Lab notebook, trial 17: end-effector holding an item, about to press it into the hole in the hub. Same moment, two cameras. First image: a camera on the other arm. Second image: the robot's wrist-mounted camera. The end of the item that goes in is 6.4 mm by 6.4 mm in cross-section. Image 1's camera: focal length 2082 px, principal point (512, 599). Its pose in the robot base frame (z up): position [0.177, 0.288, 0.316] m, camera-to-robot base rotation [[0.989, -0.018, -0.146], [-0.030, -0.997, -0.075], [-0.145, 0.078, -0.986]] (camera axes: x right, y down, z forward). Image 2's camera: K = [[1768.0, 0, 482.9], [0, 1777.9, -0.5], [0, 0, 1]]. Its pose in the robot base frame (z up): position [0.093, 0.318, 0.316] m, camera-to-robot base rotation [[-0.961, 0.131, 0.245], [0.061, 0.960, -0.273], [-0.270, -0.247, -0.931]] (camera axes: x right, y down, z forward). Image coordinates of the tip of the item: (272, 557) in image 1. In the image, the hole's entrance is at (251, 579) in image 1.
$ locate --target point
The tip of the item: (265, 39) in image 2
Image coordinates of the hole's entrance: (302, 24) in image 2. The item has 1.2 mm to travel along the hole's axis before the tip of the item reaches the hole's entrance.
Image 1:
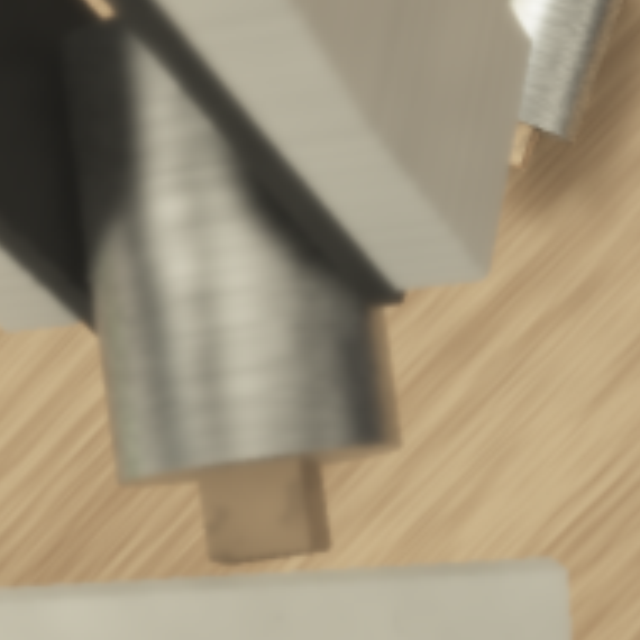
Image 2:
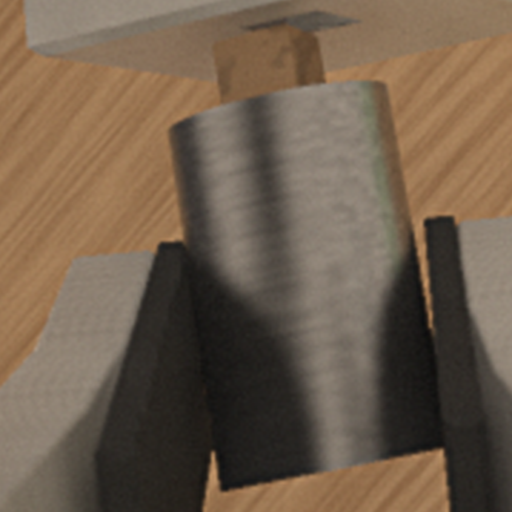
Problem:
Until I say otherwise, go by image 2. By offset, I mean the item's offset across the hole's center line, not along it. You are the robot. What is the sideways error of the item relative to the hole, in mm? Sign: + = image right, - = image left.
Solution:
-3.0 mm
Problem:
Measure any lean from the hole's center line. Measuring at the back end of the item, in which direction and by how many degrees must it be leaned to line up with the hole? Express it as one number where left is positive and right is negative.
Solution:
+3°
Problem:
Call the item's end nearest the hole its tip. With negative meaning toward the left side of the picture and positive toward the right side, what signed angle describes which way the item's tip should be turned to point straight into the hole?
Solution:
+3°
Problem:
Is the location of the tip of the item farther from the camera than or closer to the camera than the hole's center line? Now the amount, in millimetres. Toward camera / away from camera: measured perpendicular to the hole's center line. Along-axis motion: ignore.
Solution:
closer, 1.8 mm
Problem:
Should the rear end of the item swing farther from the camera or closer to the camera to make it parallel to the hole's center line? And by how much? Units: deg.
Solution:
farther, 3°
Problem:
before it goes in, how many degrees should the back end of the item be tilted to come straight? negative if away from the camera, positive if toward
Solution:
-3°
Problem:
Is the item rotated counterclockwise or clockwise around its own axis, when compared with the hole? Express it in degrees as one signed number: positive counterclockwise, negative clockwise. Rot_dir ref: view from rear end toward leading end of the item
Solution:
-10
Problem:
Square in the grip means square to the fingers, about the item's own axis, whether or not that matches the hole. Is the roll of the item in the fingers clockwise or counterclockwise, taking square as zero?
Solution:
counterclockwise
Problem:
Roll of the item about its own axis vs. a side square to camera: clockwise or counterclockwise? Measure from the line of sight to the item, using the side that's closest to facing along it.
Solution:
counterclockwise
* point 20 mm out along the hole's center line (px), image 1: (234, 266)
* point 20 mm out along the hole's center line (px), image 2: (329, 277)
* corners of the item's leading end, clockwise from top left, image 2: (211, 42), (286, 22), (318, 35), (246, 54)
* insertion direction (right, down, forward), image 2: [-0.12, -0.97, 0.20]
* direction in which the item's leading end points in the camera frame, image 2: [-0.19, -0.95, 0.24]
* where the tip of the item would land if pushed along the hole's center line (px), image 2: (264, 24)
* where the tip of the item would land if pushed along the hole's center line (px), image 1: (273, 576)
